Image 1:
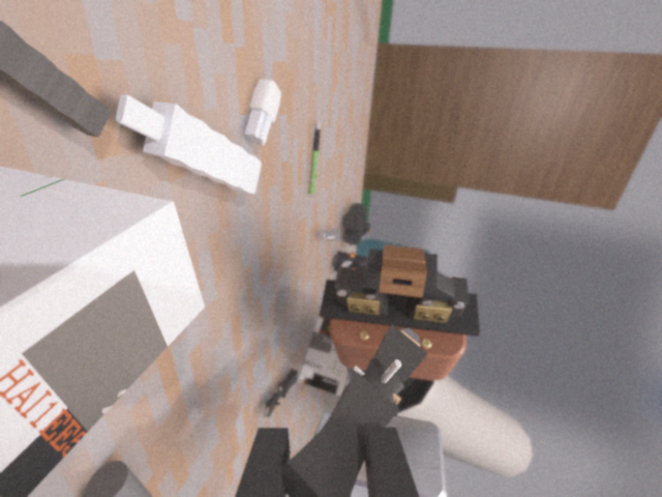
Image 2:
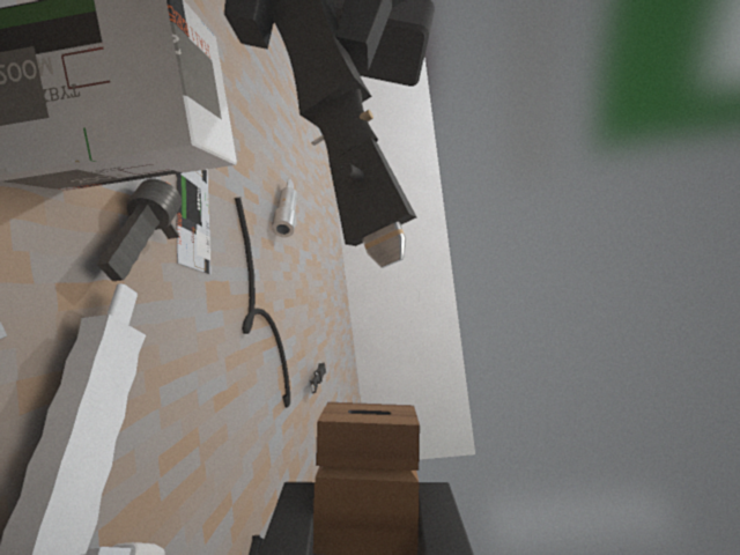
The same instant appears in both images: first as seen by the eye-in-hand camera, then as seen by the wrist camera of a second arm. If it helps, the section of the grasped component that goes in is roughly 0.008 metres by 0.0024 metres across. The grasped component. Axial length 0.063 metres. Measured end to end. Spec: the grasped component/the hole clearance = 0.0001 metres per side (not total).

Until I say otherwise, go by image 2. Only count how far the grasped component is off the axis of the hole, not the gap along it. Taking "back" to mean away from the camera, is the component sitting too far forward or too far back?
too far forward
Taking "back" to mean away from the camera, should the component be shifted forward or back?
back
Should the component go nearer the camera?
No
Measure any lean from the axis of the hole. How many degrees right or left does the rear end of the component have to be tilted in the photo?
20° right.
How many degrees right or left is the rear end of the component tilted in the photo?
20° left.
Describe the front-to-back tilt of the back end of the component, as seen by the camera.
Leaning away from the camera
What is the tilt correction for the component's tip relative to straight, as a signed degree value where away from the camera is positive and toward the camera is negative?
+5°
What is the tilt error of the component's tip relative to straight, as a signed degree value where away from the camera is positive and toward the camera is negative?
-5°
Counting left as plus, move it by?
4 mm
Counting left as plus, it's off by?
-4 mm
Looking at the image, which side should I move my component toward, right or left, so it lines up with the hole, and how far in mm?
Left, 4 mm
